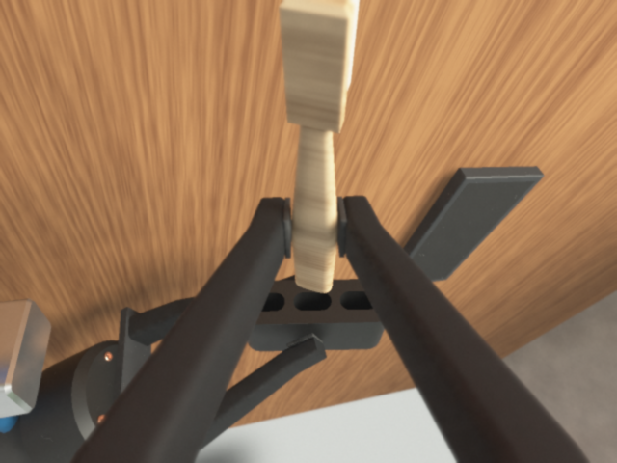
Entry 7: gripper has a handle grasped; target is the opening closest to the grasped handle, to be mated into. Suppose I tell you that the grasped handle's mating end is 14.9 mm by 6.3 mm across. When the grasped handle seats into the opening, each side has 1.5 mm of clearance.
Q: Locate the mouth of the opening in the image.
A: [312, 301]
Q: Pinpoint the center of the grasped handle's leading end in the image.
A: [313, 286]
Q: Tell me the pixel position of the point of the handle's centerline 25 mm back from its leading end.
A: [313, 260]
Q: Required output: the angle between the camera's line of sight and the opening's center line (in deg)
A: 25
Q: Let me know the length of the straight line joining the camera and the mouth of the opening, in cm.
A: 18.8 cm
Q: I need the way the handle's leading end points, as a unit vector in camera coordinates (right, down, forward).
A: [0.01, 0.49, 0.87]
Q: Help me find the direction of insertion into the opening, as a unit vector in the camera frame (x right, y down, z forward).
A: [0.01, 0.58, 0.82]
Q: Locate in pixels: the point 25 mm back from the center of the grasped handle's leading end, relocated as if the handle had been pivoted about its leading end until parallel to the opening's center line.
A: [313, 253]
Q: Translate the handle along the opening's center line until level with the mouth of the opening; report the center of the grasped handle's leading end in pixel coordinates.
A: [313, 312]
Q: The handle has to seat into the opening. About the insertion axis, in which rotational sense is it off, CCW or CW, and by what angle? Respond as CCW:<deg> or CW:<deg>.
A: CW:17
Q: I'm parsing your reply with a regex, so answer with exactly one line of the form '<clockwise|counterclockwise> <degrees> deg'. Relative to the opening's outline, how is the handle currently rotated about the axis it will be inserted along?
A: clockwise 17 deg
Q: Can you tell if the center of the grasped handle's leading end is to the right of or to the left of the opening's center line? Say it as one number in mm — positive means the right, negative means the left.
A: 0.4
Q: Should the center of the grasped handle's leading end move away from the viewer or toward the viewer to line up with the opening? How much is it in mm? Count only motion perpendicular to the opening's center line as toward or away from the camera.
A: 5.7 mm away
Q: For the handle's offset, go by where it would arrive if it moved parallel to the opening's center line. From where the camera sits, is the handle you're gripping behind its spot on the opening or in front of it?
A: In front
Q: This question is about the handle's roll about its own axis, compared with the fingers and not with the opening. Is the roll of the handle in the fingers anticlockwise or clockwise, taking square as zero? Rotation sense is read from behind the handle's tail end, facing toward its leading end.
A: clockwise
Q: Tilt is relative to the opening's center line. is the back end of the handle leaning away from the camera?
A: no
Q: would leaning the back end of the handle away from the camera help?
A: yes
